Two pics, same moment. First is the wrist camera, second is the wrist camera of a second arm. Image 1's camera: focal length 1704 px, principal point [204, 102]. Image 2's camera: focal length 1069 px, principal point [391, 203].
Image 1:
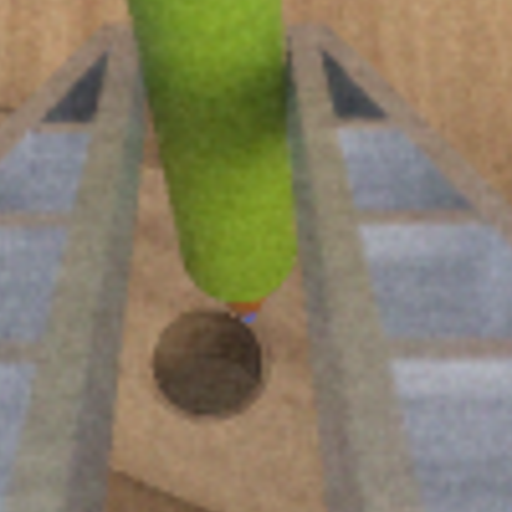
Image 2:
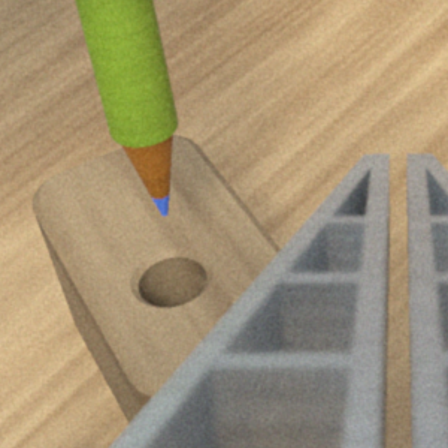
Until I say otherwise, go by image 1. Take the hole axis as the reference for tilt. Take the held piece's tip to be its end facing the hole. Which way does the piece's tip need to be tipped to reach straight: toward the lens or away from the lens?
Away from the lens, by 2°.

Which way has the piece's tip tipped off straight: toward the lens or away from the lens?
Toward the lens, by 2°.

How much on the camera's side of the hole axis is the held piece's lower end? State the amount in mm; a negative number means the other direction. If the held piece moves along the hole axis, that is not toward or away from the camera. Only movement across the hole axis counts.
2.4

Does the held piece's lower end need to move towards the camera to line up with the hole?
no

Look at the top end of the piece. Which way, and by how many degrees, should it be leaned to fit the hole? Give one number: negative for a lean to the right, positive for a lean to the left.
-2°

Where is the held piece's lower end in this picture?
[248, 317]

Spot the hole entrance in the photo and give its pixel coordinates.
[206, 358]

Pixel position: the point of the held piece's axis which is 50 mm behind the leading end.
[217, 95]

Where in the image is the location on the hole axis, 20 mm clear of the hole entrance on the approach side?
[198, 302]

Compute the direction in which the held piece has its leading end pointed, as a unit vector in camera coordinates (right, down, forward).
[0.07, 0.47, 0.88]

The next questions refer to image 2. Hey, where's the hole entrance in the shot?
[171, 277]

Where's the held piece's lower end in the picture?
[164, 214]

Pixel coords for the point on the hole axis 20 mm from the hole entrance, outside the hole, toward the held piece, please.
[151, 199]

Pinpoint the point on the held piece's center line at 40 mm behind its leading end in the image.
[116, 10]

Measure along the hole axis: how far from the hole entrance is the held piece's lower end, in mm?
20.6 mm

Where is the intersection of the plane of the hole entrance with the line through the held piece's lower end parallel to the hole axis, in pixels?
[185, 294]

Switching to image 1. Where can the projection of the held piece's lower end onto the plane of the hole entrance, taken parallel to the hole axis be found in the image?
[251, 373]

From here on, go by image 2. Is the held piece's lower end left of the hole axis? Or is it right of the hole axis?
right

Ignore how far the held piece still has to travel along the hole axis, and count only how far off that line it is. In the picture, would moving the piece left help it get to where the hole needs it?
Yes

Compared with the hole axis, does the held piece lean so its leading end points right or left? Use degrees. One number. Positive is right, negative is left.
-1
